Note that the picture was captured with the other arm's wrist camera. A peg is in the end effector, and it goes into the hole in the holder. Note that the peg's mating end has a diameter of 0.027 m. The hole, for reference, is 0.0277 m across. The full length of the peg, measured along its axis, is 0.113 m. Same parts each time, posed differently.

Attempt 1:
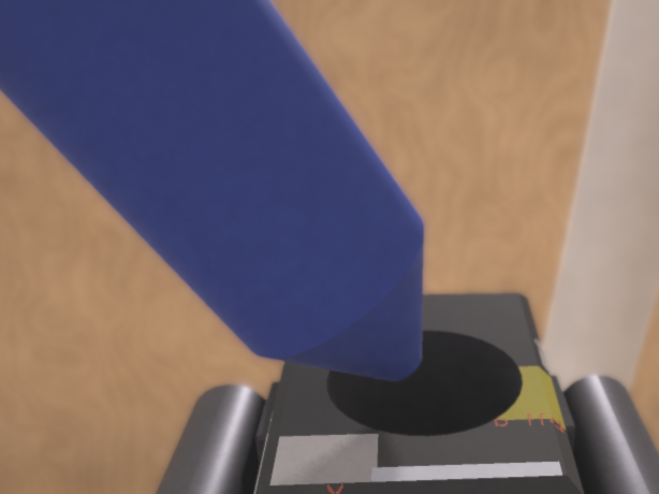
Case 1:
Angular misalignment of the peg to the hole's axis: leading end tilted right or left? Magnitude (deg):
32 degrees right

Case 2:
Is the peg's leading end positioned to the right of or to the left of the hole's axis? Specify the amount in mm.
3 mm left

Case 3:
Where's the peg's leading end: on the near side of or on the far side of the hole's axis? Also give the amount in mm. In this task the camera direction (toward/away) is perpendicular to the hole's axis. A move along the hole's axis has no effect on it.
3 mm to the near side

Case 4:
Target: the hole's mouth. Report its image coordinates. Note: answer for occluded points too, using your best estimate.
(425, 378)

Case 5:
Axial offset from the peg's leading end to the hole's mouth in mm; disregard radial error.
4 mm

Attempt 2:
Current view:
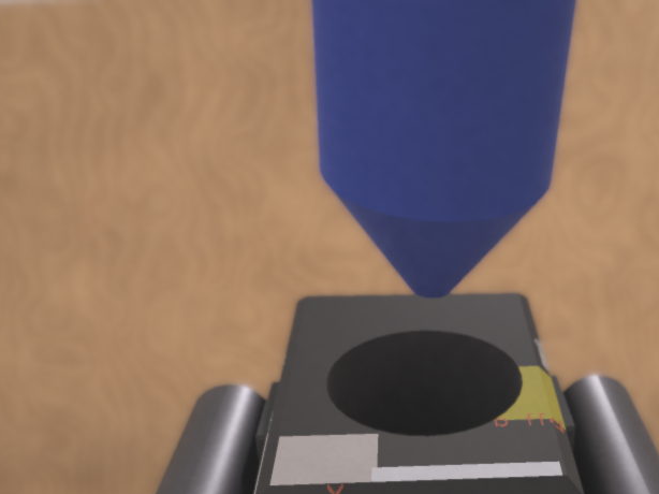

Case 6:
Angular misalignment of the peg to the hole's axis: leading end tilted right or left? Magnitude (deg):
3 degrees left

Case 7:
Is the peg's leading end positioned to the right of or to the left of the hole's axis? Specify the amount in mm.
1 mm right

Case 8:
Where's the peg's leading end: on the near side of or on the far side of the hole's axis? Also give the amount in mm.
3 mm to the near side

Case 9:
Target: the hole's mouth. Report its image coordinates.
(425, 378)

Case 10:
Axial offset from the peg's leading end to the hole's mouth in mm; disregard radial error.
16 mm

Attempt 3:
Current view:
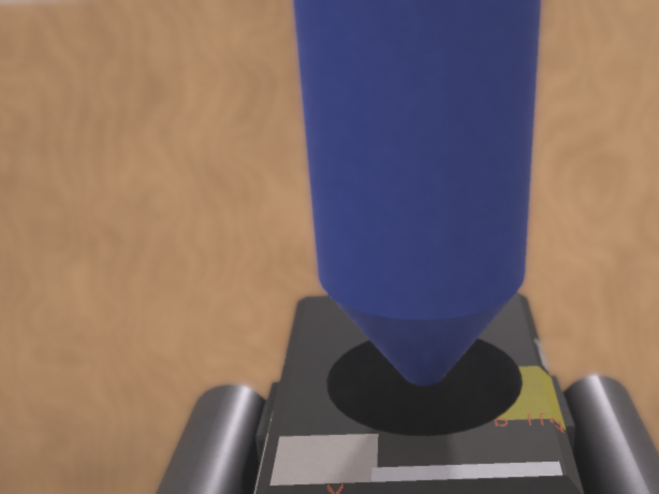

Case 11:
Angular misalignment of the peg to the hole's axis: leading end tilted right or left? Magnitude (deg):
0 degrees

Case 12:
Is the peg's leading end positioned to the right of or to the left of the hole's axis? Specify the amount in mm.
0 mm

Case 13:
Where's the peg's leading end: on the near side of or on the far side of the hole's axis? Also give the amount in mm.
0 mm

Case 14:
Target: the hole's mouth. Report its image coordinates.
(425, 378)

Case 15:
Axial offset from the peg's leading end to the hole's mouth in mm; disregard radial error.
1 mm

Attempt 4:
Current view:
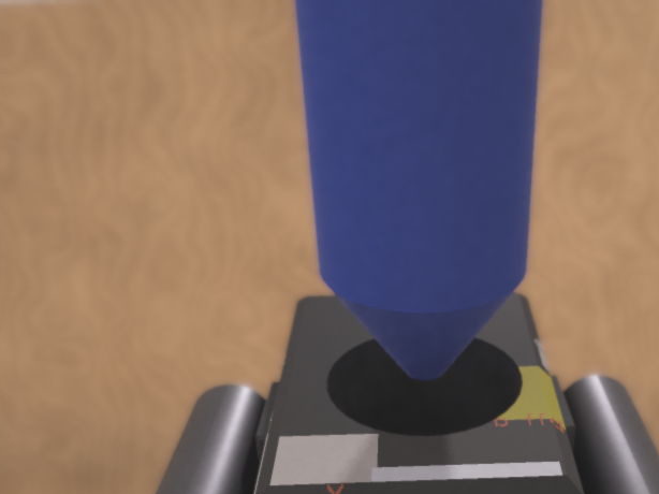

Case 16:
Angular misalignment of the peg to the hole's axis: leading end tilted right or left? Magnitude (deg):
0 degrees

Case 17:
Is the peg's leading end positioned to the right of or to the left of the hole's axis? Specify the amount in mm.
0 mm

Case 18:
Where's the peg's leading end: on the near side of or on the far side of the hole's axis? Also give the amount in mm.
0 mm

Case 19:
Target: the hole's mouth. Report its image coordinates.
(425, 378)

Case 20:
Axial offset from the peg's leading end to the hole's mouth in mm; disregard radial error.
1 mm

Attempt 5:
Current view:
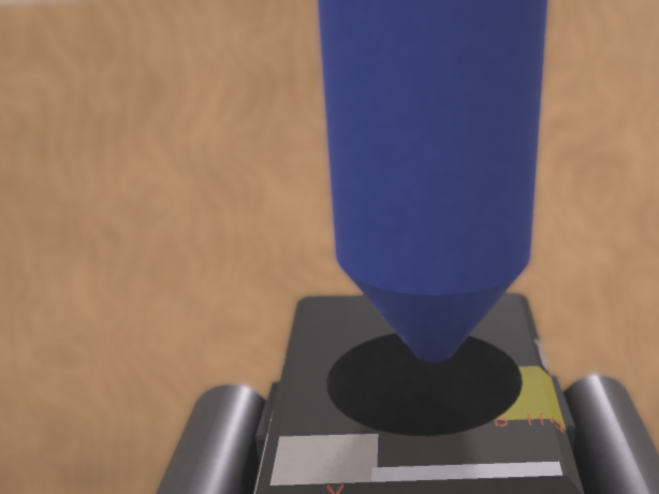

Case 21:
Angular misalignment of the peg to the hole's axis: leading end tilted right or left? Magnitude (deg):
0 degrees

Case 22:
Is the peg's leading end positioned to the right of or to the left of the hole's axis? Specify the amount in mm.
1 mm right

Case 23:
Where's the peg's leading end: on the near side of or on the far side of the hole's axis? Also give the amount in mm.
7 mm to the far side

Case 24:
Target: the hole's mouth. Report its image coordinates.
(425, 378)

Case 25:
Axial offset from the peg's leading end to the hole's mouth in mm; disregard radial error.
0 mm
